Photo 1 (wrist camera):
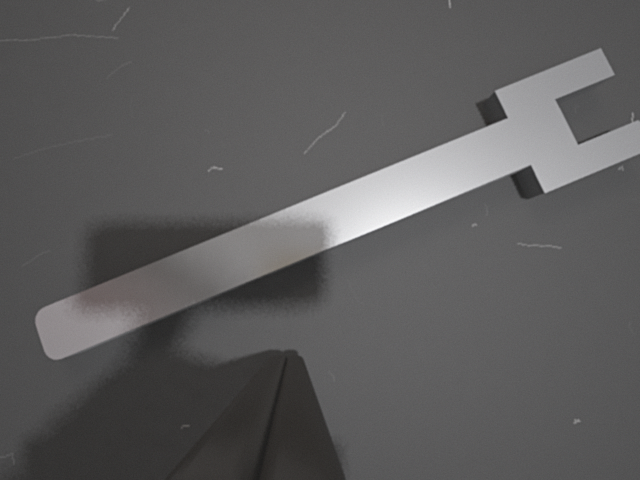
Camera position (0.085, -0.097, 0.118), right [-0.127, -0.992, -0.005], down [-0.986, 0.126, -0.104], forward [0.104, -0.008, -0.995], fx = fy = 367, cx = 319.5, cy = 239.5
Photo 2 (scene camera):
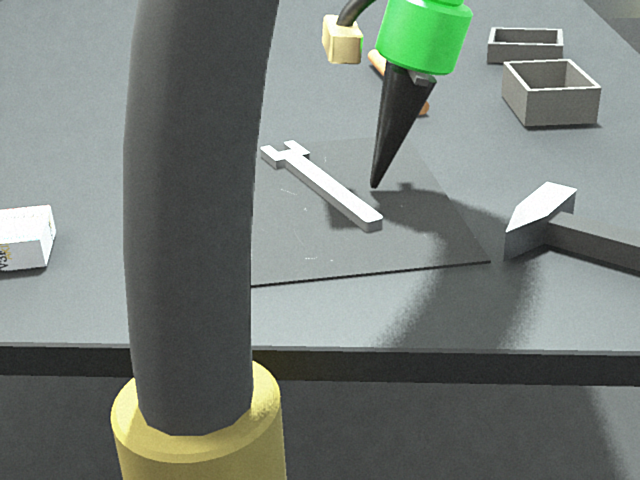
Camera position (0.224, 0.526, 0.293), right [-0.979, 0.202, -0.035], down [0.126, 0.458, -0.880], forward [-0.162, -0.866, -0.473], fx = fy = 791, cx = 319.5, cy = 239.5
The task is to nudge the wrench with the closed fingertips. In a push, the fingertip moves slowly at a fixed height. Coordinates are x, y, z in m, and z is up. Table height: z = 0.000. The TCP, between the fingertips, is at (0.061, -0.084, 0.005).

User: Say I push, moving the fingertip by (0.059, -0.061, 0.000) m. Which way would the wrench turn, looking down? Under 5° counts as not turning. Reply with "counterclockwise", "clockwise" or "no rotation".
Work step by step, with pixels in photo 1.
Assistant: The push goes from (287, 361) to (455, 146).
In photo 1, it goes mostly up.
The center of mass is at (367, 205).
The push's line passes right of the center of mass.
Pushing up, right of the center of mass, turns it counterclockwise.
Answer: counterclockwise

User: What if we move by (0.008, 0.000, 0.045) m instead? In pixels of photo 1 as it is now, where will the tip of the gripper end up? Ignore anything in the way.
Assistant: (258, 375)

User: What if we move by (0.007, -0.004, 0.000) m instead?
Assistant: (297, 337)

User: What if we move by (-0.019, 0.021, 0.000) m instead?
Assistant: (223, 436)
